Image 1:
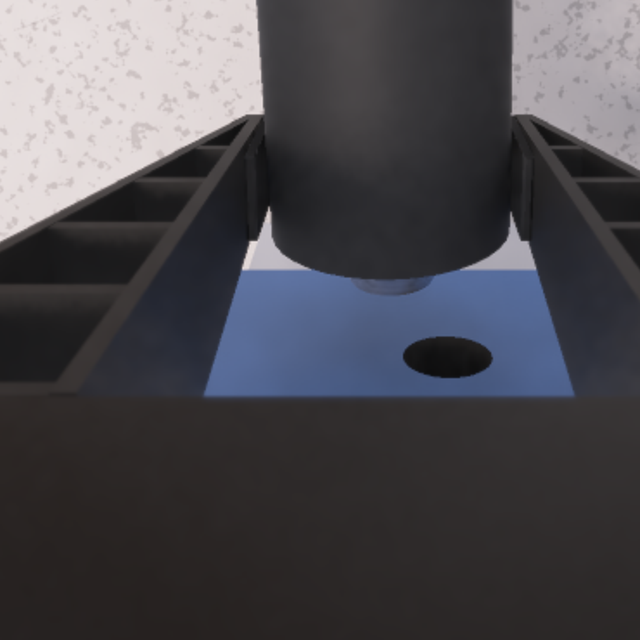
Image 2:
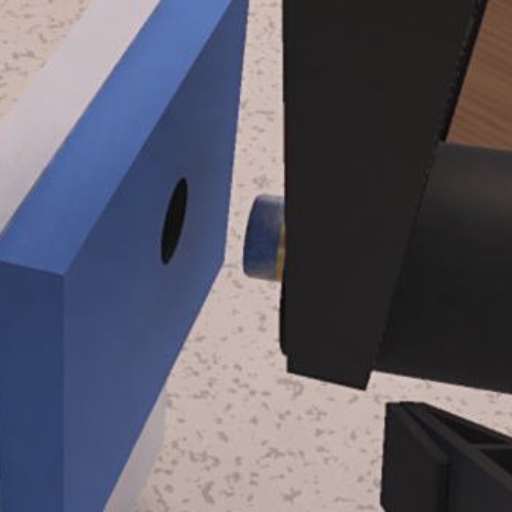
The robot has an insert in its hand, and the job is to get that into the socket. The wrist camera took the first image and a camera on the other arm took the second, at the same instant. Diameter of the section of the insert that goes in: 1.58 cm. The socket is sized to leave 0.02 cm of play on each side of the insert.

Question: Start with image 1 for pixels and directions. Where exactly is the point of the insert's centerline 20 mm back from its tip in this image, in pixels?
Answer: [389, 173]
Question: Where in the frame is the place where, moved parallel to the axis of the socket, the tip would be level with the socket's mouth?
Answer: [391, 339]
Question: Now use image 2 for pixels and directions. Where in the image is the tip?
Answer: [252, 235]
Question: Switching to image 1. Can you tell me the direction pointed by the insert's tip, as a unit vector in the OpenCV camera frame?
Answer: [0.02, 0.94, 0.33]
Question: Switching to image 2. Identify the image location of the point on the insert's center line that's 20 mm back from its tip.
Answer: [358, 251]
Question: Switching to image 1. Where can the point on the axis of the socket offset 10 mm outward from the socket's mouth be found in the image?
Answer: [448, 304]
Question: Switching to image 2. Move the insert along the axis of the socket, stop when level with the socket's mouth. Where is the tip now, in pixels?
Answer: [188, 221]
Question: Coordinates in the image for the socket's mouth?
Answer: [174, 221]
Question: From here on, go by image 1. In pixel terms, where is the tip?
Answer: [392, 276]
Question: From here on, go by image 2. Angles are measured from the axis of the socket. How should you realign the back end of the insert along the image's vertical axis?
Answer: Tilt it down
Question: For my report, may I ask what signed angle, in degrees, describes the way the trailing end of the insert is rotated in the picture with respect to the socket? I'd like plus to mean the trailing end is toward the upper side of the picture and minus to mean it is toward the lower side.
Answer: +4°
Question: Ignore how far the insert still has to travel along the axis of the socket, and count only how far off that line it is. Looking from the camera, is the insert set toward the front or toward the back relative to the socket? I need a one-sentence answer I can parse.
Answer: It is set toward the back.
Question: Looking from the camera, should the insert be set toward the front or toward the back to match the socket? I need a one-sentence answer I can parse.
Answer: It should be set toward the front.
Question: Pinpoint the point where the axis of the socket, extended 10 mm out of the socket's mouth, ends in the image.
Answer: [227, 232]
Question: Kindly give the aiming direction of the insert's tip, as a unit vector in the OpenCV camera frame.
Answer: [-0.94, -0.18, 0.27]
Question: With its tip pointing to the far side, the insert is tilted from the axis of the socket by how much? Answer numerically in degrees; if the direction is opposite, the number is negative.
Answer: 1
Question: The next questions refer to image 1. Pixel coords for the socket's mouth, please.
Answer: [447, 356]
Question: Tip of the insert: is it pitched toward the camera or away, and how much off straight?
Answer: Away, 4°
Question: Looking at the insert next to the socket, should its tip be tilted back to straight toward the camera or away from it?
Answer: Its tip should be tilted back toward the camera.
